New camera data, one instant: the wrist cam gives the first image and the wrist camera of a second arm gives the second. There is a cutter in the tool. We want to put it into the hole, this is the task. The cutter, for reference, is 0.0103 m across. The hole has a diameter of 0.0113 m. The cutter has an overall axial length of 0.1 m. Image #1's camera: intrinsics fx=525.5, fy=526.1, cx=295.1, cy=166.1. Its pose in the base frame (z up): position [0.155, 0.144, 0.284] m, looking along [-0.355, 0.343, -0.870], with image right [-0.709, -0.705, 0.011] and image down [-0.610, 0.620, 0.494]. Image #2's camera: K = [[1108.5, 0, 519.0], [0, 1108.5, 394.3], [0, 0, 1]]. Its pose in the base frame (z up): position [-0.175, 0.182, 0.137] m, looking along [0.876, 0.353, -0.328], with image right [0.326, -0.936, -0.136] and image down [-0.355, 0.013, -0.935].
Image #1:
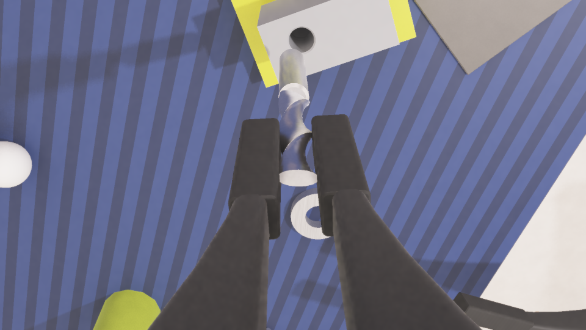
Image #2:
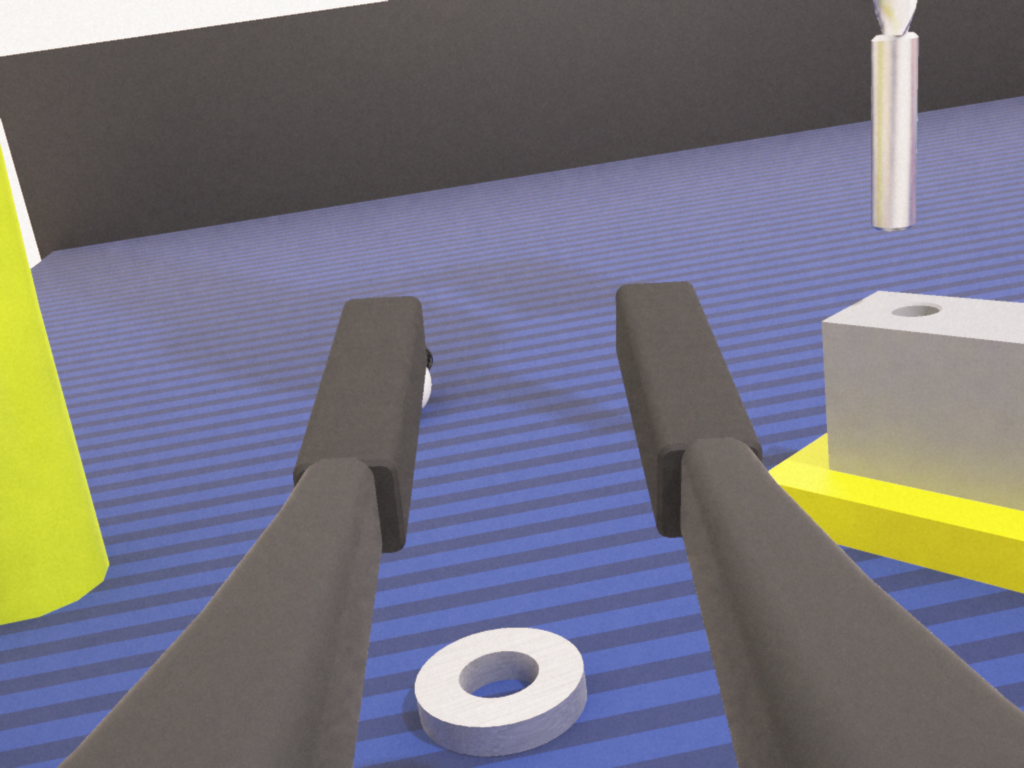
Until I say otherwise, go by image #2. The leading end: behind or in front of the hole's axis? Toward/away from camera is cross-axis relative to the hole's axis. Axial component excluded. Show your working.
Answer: Image #2: leading end at (893, 227), hole at (915, 309)
Image #1: leading end at (291, 60), hole at (301, 40)
Let g be the gap along the axis, d the offset away from image #2's camera, and s the offset to the right in image #2
s ≈ -4.7 mm
In image #2 it looks 20.1 mm out along the axis: 0.96 g + 0.29 d = 20.1
In image #1 it looks 7.7 mm out along the axis: 0.28 g - 0.71 d - 0.65 s = 7.7
Solving: g = 20.5 mm, d = 1.5 mm
Final answer: behind

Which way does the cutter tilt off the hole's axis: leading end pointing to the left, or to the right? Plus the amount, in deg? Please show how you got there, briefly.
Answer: Leading end at (893, 227)
50 mm back along its center line: (895, 12)
If it were straight, that would be at (887, 13)
The difference has a component of 7.6 px to the right
At about 4.64 px/mm, that's 7.6 / 4.64 = 1.6 mm
Its back end leans asin(1.6 / 50) = 2° that way, so its leading end points to the left
Final answer: 2 degrees left

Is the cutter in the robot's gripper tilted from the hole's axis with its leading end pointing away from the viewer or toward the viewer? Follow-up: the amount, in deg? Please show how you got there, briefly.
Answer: If it were straight, the cutter would be seen about 77° from end-on
It's seen about 78° from end-on
Its back end leans 78 - 77 = 1° away from the viewer, so its leading end points toward the viewer
Final answer: 1 degree toward

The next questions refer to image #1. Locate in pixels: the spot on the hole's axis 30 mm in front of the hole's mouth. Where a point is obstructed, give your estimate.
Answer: (303, 62)

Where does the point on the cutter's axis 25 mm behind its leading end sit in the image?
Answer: (292, 79)

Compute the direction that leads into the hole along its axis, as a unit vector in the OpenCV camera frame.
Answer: [-0.01, -0.49, 0.87]

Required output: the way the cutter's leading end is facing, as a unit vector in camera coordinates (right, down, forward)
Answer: [-0.02, -0.46, 0.89]

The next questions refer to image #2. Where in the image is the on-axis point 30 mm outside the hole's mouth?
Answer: (912, 188)

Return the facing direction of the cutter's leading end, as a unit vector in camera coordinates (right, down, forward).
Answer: [0.10, 0.94, 0.32]

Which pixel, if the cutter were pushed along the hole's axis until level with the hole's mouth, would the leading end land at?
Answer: (895, 308)

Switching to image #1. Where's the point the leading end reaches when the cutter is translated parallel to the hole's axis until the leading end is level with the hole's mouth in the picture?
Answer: (291, 45)
